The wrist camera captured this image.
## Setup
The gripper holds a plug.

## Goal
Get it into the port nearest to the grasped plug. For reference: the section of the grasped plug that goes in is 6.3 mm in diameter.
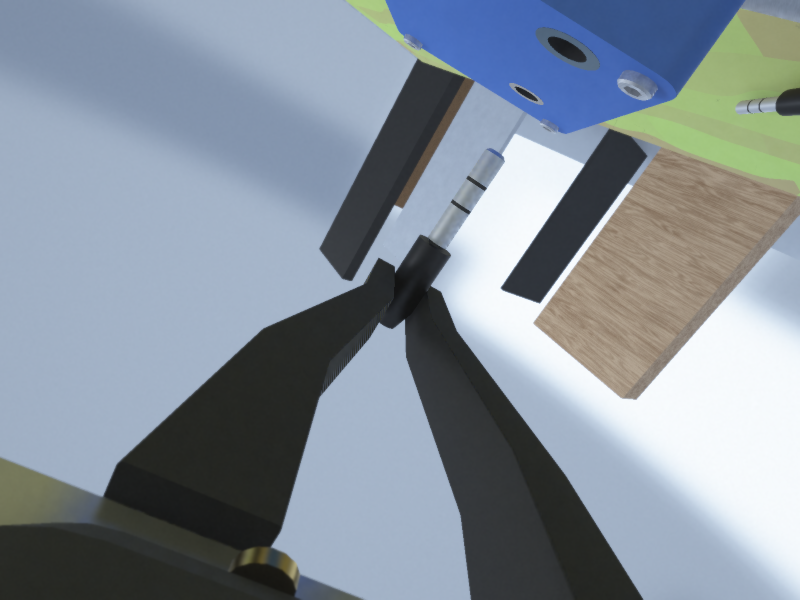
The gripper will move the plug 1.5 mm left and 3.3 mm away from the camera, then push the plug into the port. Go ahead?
Not yet. That move goes the wrong way. Tilt the plug's tail end 2° right, pivoting on its tip. Shift the plug 1.5 mm left and 3.3 mm towards the camera. Then slide it straight in.
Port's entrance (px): (526, 93)
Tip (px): (497, 152)
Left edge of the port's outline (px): (514, 86)
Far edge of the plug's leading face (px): (496, 153)
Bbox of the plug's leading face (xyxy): [490, 147, 504, 157]
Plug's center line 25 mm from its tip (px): (445, 230)
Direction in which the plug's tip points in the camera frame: [0.53, -0.79, -0.30]
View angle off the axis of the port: 79°
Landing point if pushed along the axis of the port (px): (529, 99)
